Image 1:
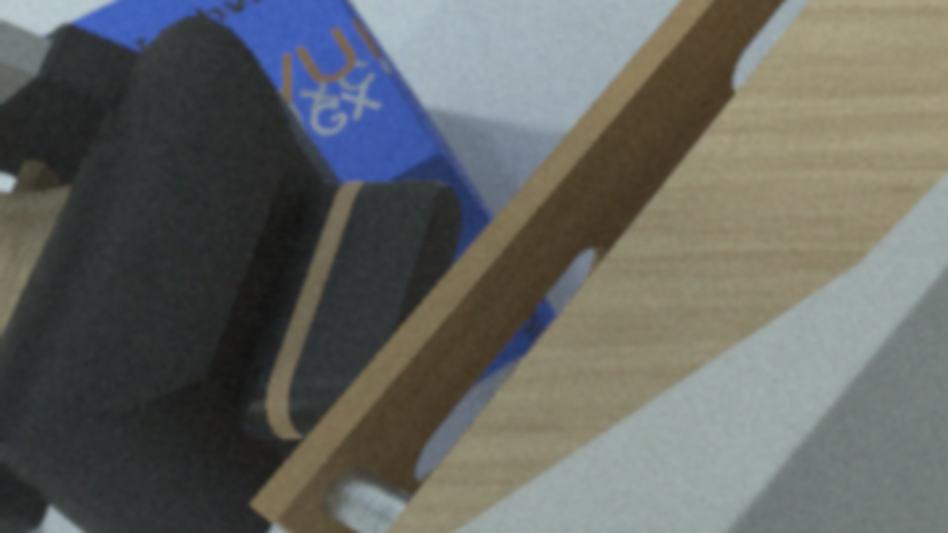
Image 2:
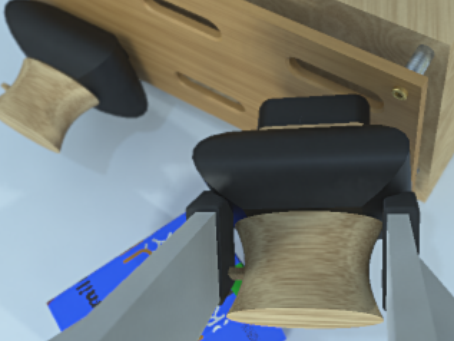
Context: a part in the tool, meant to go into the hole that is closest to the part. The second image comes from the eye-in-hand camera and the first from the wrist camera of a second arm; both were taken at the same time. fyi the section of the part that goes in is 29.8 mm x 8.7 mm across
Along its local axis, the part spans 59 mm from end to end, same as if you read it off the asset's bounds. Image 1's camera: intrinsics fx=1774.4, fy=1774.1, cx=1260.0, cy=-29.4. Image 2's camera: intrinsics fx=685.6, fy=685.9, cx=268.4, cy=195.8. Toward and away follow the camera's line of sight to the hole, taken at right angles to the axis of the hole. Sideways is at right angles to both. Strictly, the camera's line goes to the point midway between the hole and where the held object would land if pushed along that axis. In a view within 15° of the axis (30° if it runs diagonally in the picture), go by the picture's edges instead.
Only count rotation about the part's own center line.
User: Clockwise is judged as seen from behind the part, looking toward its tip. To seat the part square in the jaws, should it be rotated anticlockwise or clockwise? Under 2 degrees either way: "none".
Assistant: Clockwise
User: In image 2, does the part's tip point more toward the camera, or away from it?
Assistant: Away
